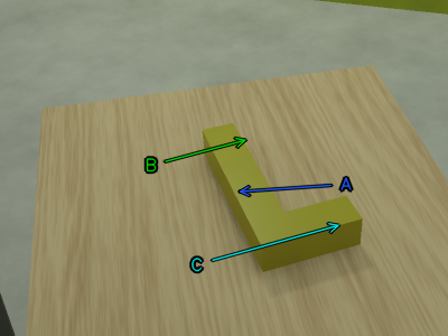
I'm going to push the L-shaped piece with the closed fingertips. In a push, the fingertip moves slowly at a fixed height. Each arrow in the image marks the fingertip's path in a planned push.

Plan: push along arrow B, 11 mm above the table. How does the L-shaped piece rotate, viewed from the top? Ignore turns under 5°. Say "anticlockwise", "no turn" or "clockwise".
clockwise
